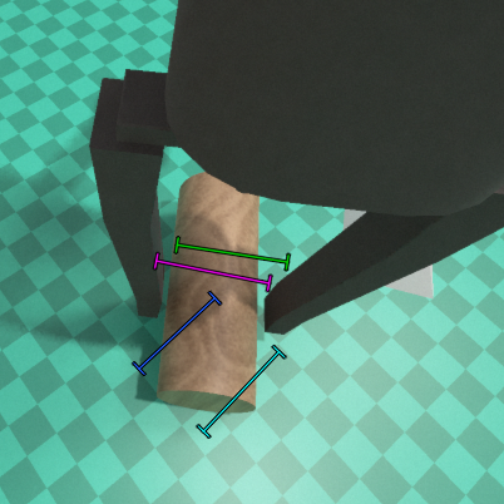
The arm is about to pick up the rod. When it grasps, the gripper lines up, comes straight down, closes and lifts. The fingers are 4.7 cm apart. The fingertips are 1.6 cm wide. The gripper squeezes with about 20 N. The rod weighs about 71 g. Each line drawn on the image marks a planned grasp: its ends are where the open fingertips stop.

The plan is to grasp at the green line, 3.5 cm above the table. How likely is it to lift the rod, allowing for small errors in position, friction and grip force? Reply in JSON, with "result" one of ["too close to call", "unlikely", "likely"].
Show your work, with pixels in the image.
Open fingertips: (177, 244) and (287, 262)
Way in: clear.
The fingers overlap it by 0.4 cm from their tips.
They meet a corner or a slope.
That's too steep for friction to hold.
Answer: {"result": "unlikely"}
